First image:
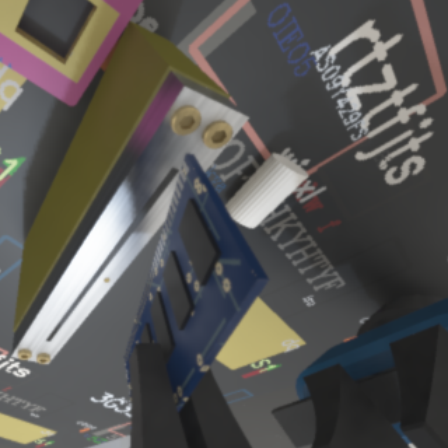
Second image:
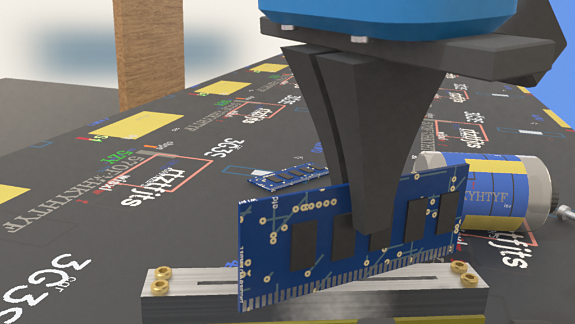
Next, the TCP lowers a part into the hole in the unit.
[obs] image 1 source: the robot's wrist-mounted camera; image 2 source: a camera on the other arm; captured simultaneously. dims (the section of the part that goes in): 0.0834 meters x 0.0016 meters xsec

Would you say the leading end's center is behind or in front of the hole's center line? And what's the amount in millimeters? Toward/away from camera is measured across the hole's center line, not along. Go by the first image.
1.6 mm in front

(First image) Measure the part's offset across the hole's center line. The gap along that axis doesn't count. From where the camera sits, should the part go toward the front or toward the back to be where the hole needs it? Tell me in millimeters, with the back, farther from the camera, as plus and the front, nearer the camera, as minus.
+1.6 mm

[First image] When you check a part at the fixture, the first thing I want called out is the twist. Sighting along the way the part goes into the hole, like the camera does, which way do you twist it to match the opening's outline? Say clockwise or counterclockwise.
clockwise
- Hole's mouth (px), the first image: (95, 276)
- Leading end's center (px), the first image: (148, 284)
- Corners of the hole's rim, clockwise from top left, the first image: (168, 171), (176, 174), (51, 340), (46, 339)
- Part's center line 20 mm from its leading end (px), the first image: (164, 348)
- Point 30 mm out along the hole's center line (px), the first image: (105, 367)
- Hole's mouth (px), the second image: (320, 280)
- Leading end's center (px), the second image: (359, 278)
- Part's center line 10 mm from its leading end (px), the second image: (361, 250)
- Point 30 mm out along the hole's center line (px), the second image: (326, 200)
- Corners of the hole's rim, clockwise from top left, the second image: (201, 281), (432, 276), (434, 279), (201, 284)
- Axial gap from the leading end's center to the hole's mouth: 7.5 mm
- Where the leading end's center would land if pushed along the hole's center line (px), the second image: (357, 298)
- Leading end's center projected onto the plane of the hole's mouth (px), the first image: (143, 265)

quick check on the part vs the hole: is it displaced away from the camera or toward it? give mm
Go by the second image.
toward the camera, 8.2 mm

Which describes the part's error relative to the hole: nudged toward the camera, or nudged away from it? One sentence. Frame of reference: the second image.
It's nudged toward the camera.
